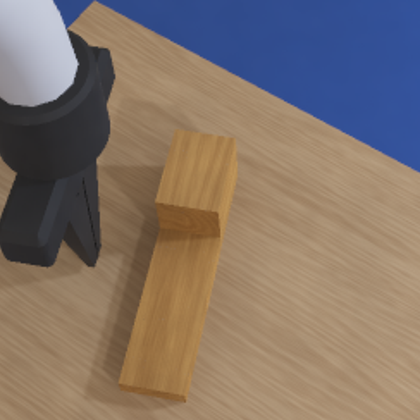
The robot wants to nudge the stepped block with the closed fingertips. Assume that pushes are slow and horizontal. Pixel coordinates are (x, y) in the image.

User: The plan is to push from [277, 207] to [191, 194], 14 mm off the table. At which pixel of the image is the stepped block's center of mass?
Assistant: [189, 228]

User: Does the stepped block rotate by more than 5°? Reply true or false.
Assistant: true
